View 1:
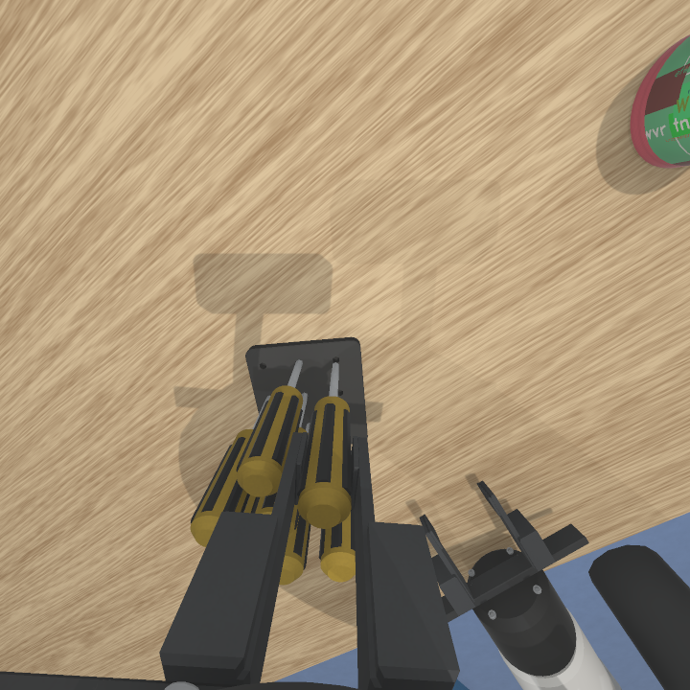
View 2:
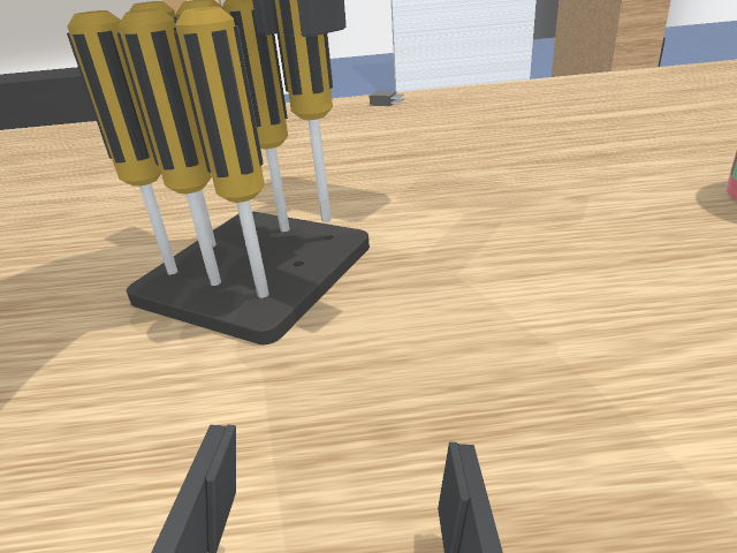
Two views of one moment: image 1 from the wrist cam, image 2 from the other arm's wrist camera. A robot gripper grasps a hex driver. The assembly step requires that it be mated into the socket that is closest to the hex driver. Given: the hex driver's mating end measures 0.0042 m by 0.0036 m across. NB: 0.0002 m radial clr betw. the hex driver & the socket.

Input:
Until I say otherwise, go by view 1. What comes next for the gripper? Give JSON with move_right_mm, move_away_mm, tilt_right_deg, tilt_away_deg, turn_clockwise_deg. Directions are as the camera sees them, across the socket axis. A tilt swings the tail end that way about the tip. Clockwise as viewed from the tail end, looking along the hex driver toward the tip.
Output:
{"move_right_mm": 0.0, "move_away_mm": 0.2, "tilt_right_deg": 0, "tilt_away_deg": 0, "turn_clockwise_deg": -10}
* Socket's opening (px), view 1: [336, 359]
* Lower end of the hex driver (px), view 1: [335, 365]
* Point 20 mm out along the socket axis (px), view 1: [334, 375]
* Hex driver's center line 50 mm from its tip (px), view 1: [331, 415]
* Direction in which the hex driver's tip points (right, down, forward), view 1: [0.01, -0.37, 0.93]
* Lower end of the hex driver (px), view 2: [326, 220]
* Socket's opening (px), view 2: [328, 237]
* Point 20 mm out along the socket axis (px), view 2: [322, 194]
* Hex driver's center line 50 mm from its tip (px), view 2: [310, 99]
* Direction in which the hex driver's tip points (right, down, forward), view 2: [0.07, 0.85, 0.53]
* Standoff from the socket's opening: 7.9 mm
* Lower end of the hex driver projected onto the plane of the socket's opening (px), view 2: [328, 237]
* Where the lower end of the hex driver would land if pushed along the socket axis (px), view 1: [336, 359]
